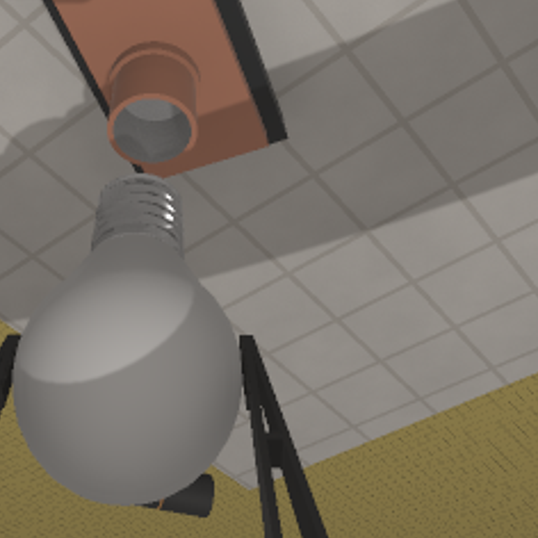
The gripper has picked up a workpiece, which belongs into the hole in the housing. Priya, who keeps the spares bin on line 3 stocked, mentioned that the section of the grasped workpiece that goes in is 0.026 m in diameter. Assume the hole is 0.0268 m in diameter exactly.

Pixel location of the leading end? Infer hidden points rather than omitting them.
[140, 204]

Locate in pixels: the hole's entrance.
[152, 131]

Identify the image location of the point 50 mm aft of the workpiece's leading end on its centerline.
[130, 347]

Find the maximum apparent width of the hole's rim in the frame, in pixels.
78 px

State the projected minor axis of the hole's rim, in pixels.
64 px

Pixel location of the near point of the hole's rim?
[154, 98]

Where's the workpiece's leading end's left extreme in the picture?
[100, 202]

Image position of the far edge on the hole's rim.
[150, 162]

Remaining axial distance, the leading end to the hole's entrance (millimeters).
36 mm

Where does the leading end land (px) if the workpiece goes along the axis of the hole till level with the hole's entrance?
[145, 133]

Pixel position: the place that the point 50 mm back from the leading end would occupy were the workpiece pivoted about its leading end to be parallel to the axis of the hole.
[130, 347]

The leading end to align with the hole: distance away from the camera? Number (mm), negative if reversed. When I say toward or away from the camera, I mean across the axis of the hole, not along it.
-1

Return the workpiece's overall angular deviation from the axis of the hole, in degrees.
0.0°
